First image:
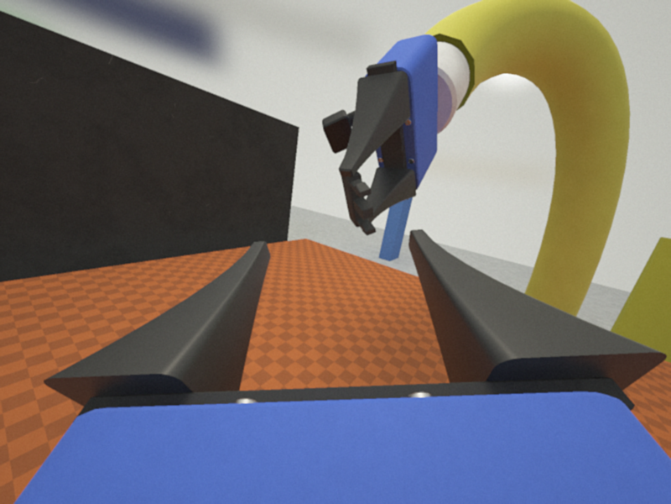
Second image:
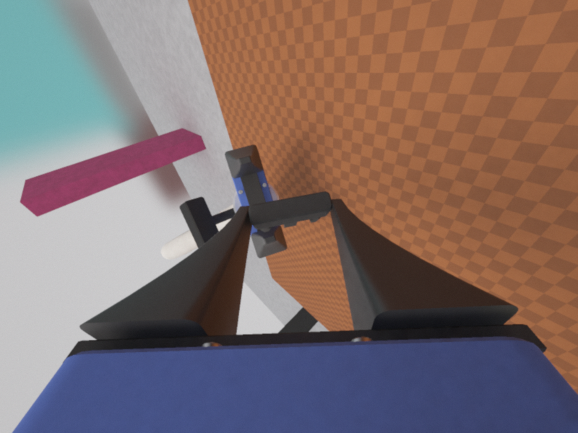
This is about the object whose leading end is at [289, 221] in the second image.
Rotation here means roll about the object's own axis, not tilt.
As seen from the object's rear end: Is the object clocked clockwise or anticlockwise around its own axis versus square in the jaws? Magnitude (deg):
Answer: Anticlockwise, 9°
